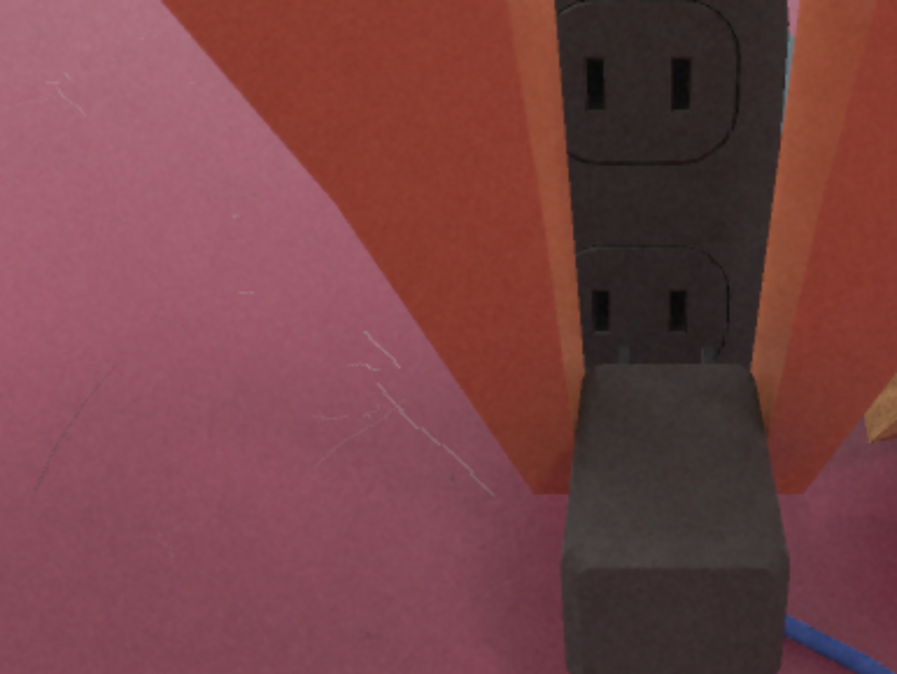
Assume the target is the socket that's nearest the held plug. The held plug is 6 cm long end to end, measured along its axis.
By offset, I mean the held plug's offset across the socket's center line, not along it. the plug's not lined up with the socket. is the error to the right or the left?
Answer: to the right

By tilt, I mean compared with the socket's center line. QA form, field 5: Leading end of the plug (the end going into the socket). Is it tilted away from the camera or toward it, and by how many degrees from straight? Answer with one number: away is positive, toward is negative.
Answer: 2°

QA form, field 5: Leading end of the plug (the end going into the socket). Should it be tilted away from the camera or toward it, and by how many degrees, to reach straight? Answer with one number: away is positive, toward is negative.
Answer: -2°
